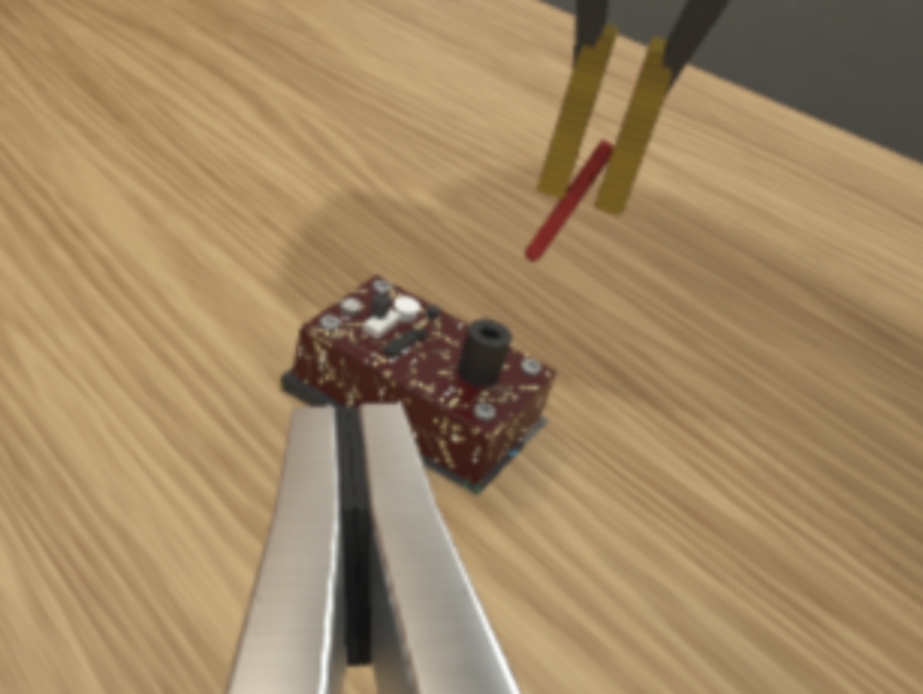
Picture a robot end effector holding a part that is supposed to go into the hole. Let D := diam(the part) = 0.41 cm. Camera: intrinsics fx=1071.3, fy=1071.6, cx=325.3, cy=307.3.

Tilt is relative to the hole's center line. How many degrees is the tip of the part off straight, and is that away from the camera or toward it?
10°, toward the camera
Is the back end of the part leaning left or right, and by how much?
Right, 16°
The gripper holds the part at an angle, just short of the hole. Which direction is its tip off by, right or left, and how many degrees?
Left, 16 degrees
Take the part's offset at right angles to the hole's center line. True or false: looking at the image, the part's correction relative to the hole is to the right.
False
